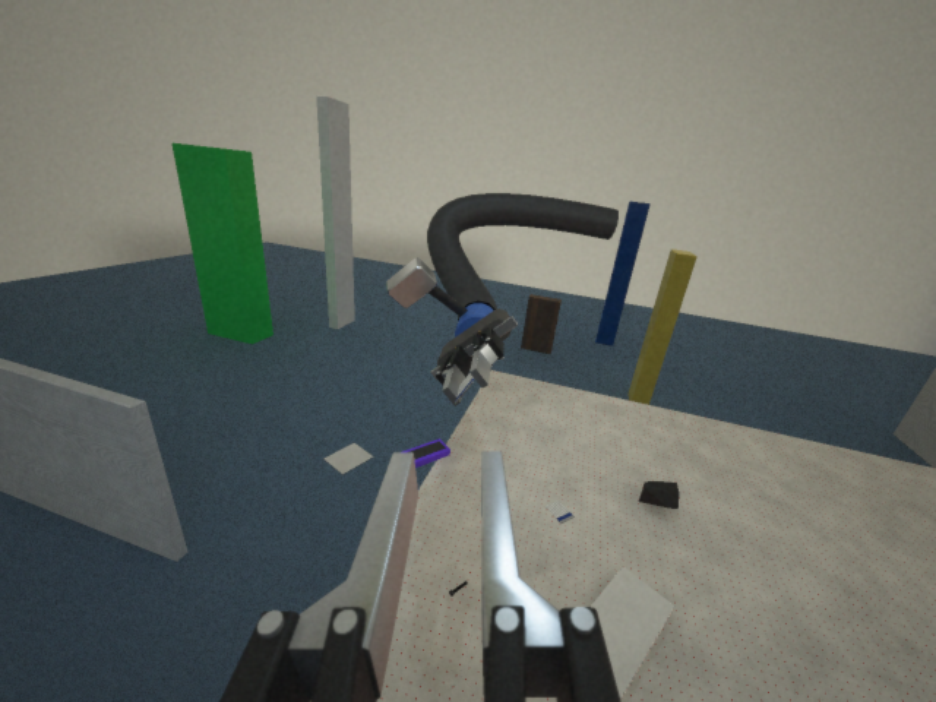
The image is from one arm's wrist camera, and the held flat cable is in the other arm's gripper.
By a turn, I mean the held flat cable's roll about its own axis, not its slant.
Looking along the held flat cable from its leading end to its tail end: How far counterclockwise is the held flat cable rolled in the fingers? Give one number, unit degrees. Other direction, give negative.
18
